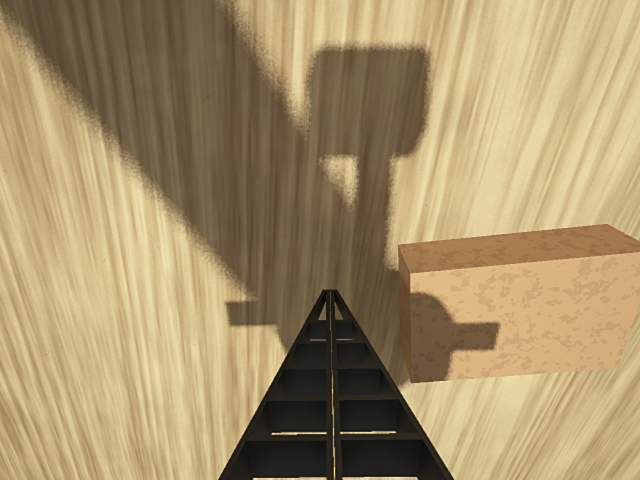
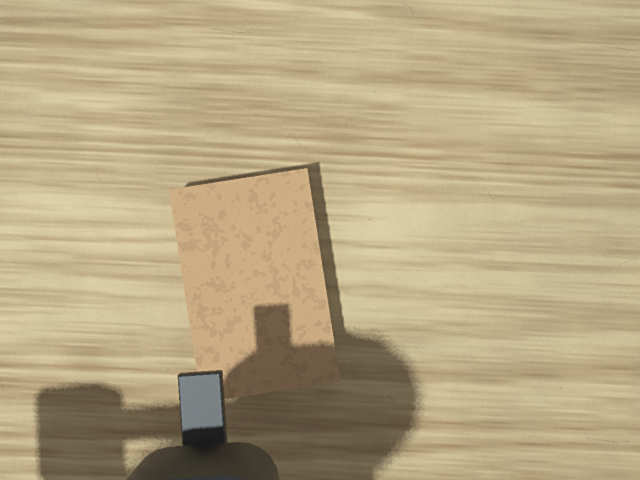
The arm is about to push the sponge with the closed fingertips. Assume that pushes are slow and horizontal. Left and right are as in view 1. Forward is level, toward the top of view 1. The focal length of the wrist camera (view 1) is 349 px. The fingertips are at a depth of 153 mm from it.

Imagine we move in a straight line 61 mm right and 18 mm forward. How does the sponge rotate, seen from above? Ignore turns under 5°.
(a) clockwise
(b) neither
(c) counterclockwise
a

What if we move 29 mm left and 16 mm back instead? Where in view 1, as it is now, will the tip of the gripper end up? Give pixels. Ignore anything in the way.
(265, 323)

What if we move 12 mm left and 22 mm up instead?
(300, 326)

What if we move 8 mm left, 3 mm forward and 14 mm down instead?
(313, 271)
